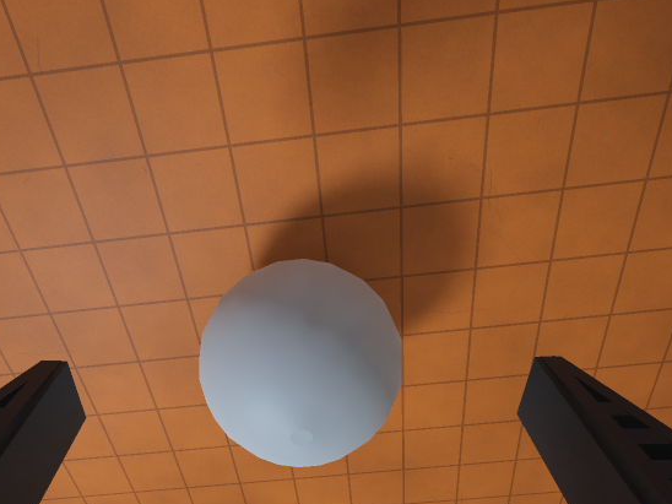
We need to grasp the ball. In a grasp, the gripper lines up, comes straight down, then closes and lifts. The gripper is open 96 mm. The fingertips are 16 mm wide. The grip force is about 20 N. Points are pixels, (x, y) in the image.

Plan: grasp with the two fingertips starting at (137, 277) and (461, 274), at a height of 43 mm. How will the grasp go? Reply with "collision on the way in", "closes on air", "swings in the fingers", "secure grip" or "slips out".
slips out
